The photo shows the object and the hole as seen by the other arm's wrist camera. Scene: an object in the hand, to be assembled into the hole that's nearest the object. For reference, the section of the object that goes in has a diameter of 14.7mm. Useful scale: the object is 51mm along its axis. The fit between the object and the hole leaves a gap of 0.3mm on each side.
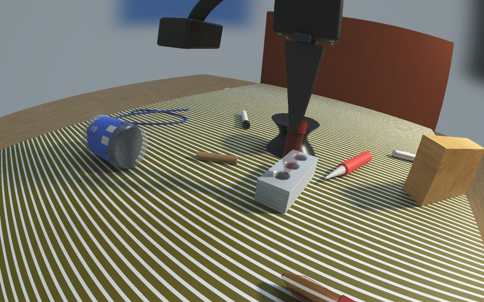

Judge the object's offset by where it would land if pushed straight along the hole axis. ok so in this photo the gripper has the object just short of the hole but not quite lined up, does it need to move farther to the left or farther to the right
farther to the left
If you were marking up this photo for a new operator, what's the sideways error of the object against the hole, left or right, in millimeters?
Right, 4.5 mm
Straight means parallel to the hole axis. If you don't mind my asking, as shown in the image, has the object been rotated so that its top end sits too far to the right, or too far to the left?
Its top end sits 3° too far to the right.
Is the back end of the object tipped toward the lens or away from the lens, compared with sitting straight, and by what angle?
Away from the lens, 16°
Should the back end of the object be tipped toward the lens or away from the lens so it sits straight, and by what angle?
Toward the lens, 16°
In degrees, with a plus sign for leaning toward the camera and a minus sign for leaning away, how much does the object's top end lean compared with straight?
-16°
